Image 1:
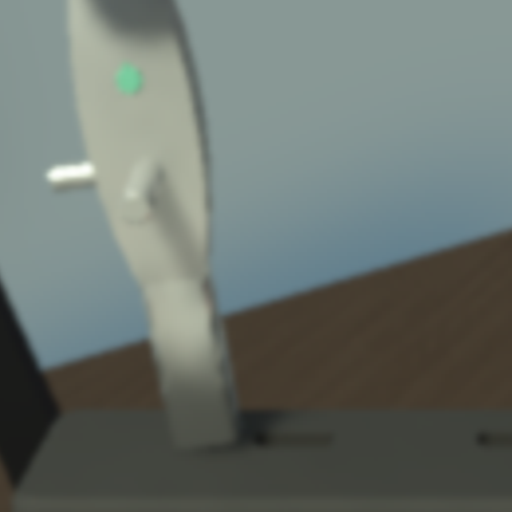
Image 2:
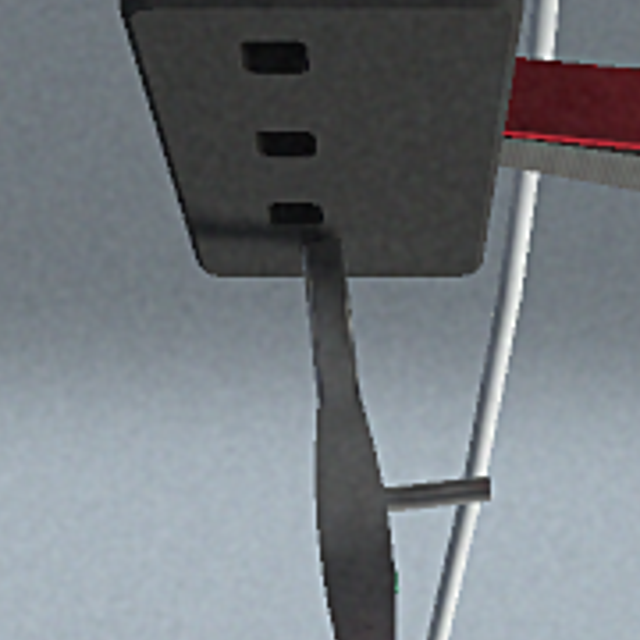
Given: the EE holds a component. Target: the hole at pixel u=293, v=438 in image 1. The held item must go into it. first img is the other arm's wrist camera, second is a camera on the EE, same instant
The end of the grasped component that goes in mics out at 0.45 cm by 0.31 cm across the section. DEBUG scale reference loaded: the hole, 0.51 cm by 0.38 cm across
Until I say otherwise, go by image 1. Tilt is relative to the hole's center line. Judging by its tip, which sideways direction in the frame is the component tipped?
Right
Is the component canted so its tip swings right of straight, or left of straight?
Right
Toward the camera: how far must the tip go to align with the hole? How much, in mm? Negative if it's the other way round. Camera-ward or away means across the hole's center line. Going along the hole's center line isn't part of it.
-1.3
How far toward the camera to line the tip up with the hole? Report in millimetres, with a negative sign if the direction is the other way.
-1.3
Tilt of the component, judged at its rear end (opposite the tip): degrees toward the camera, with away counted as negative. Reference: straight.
6°
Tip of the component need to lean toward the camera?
Yes
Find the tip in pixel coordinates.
[208, 437]
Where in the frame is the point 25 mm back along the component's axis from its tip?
[133, 67]
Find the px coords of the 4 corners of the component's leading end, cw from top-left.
[176, 433], [242, 424], [239, 442], [172, 451]
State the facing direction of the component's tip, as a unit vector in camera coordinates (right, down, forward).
[0.14, 0.89, 0.43]
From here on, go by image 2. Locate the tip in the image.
[322, 245]
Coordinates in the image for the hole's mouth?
[294, 214]
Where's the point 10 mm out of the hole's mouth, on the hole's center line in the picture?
[293, 354]
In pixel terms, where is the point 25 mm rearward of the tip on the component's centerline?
[360, 585]
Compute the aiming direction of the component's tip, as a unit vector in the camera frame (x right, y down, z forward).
[-0.11, -0.99, -0.07]
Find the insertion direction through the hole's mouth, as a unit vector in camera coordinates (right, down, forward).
[0.01, -1.00, 0.07]
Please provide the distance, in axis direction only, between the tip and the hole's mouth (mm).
0.6 mm
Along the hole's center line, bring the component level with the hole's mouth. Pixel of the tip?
[322, 237]
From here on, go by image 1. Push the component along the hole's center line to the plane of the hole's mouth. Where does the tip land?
[208, 446]
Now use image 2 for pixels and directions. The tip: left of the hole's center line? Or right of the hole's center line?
right
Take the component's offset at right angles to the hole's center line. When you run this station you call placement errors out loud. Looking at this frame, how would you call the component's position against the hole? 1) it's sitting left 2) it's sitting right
2
